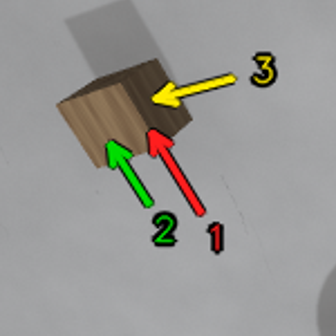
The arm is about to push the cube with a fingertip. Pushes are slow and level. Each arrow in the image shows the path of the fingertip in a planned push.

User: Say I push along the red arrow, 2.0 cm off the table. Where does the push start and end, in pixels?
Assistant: From [200, 212] to [152, 133]

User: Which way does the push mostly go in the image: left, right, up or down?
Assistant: up

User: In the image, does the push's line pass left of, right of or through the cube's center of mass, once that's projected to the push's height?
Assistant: Right of it

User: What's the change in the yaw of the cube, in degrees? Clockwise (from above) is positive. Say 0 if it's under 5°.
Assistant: -27
